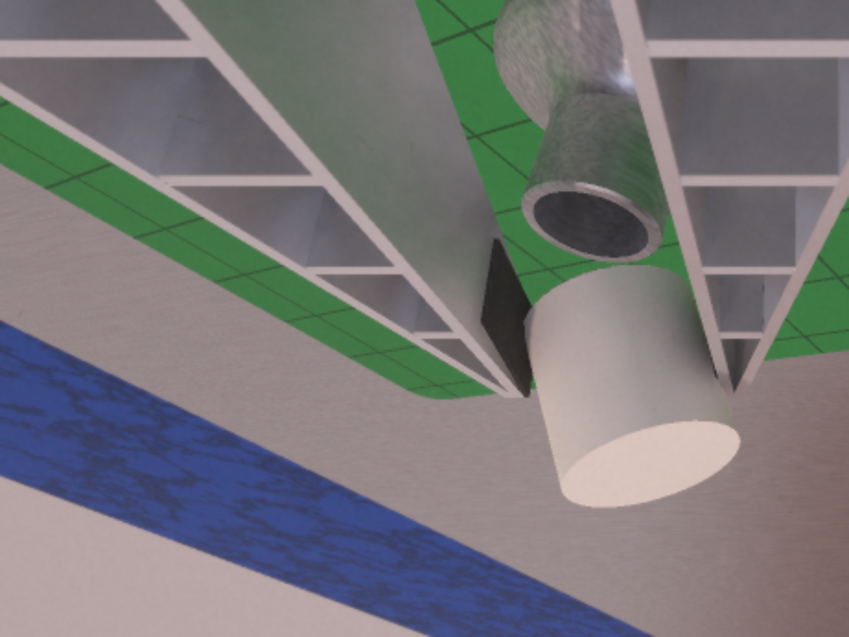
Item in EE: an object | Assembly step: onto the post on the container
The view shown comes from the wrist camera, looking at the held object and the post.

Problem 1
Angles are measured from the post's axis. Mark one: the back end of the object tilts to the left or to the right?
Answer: right
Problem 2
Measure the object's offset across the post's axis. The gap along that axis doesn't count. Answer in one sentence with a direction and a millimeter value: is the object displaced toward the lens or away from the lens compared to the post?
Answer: It is displaced 2 mm away from the lens.
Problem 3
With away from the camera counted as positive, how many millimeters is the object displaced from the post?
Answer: 2 mm
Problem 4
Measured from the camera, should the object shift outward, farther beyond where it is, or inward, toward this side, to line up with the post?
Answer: Inward
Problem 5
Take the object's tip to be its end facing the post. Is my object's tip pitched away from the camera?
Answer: Yes.
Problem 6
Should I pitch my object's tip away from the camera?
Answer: No.
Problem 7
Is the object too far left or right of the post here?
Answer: right
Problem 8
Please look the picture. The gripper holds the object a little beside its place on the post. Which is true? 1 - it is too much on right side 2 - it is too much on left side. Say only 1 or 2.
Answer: 1
